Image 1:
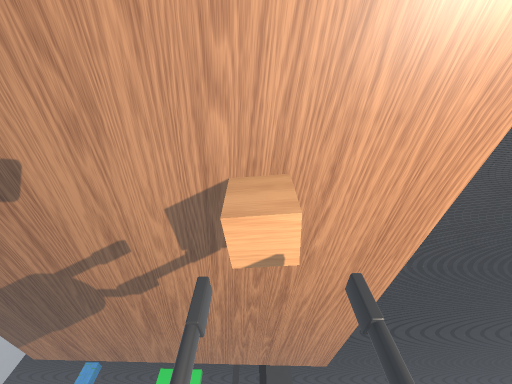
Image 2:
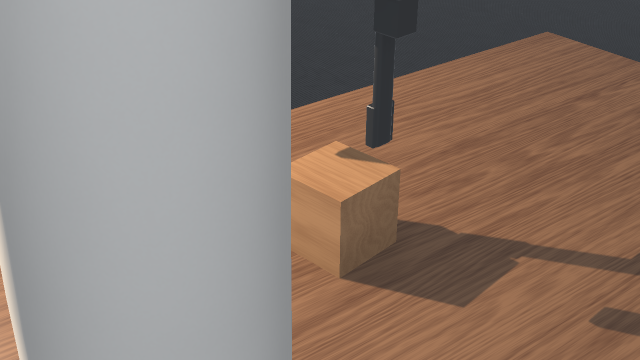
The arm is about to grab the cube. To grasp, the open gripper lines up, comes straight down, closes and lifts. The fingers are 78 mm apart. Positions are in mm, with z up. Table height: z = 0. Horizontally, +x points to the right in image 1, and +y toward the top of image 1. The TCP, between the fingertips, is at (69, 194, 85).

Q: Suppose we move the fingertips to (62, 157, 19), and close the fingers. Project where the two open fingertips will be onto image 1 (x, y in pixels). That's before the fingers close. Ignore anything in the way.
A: (221, 242) and (303, 240)

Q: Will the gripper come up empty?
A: Yes.

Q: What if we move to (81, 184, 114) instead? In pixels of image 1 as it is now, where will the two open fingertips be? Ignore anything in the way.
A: (226, 353) and (389, 350)

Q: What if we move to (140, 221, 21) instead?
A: (314, 186) and (416, 183)

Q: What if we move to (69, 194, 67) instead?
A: (215, 258) and (336, 256)

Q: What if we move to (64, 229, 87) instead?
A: (190, 246) and (357, 242)

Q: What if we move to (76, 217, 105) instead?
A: (212, 298) and (397, 294)

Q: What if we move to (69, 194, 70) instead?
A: (215, 261) and (338, 259)

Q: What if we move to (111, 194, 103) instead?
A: (288, 317) and (446, 314)

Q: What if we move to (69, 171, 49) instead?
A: (222, 259) and (322, 256)
